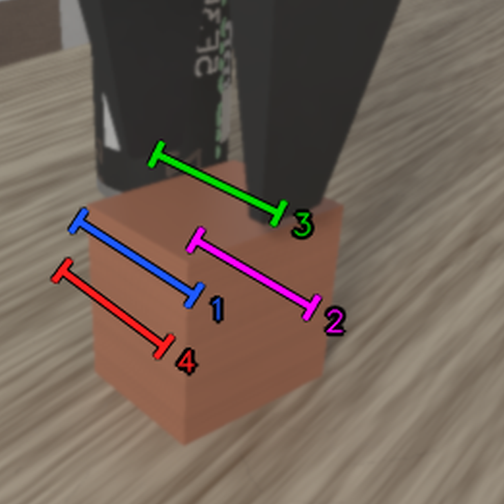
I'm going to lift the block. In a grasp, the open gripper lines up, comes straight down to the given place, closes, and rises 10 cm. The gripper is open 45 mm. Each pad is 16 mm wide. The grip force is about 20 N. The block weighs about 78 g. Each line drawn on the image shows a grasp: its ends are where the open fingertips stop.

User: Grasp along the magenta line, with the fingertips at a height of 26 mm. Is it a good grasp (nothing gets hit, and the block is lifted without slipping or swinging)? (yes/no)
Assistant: yes
